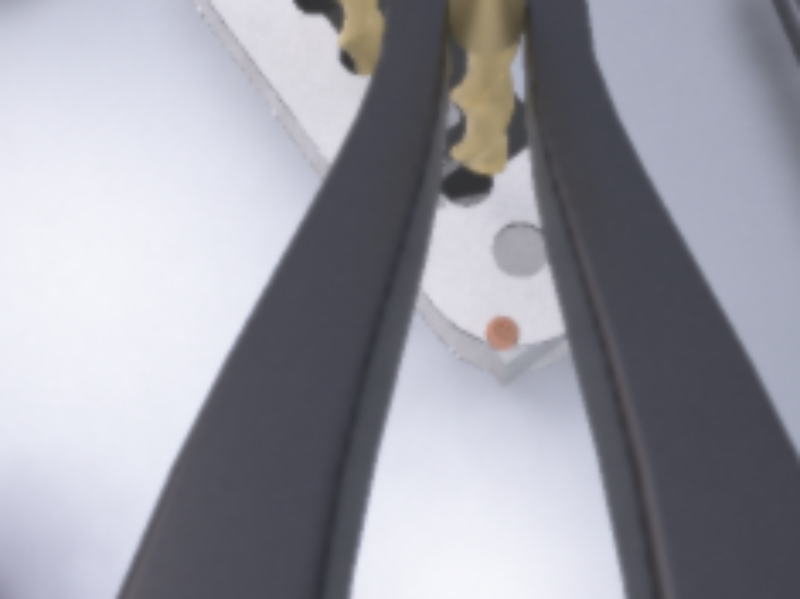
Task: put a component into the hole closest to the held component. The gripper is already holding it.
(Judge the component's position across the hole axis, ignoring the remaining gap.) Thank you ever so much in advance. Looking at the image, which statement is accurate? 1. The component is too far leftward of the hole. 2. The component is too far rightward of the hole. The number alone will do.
2
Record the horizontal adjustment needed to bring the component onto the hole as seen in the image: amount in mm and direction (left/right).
2 mm left
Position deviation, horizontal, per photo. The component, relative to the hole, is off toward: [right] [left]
Right
